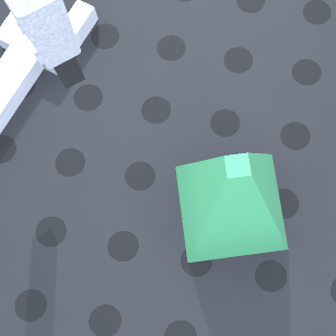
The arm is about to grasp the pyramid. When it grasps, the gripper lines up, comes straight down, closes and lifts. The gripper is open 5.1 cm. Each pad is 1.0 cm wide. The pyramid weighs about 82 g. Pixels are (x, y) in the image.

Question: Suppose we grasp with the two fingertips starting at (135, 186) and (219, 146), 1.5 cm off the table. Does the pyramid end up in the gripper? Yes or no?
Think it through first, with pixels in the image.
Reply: Way in: clear.
The fingers overlap it by 1.0 cm from their tips.
They only catch its edge, so the first finger pushes it aside.
Answer: No
